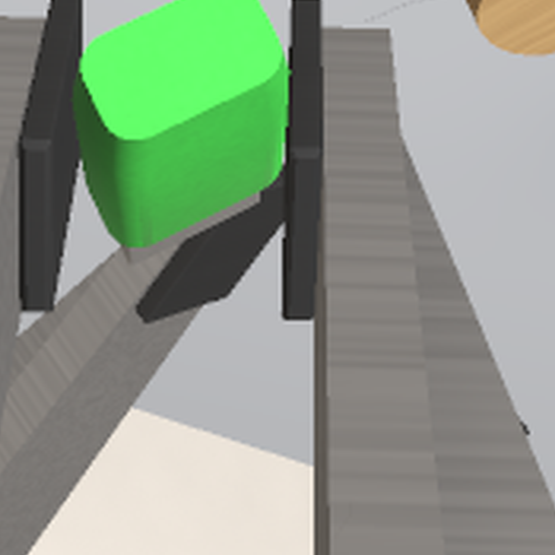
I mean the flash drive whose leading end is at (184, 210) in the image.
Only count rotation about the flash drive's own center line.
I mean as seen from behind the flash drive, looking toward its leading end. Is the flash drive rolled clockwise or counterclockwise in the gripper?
counterclockwise
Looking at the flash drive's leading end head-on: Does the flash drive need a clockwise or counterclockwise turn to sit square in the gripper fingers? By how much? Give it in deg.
29° counterclockwise
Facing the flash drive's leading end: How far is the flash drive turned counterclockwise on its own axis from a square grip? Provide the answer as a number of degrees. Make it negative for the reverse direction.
-29
